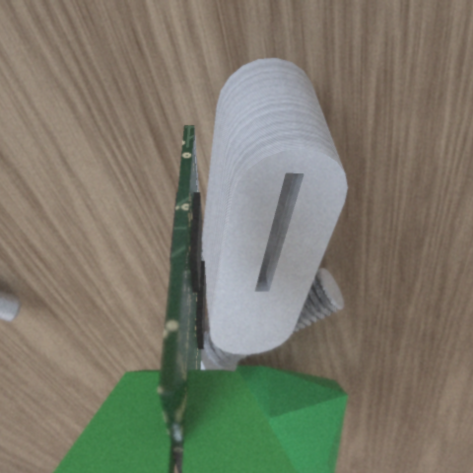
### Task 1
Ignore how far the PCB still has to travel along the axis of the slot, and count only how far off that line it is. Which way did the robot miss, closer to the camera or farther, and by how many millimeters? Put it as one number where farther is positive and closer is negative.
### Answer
-22.4 mm
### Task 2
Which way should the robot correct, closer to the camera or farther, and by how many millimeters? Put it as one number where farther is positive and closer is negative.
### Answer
+22.4 mm
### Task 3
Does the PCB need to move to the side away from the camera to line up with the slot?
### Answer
Yes
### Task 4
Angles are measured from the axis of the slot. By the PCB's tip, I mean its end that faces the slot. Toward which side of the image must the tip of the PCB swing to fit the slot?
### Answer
Left
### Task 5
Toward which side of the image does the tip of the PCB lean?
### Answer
Right
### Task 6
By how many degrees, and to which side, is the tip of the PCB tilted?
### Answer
6° to the right
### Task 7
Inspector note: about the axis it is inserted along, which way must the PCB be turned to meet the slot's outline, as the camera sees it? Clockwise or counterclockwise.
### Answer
clockwise
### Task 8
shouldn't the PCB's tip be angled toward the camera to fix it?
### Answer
yes
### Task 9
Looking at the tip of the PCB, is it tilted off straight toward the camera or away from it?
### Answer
Away
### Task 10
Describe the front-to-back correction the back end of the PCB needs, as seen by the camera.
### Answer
Leaning away from the camera
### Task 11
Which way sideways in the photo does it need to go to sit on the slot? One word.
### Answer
right
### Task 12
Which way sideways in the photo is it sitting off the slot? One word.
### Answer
left
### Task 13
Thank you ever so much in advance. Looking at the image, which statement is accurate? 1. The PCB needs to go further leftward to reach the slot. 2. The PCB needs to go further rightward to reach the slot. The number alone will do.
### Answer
2
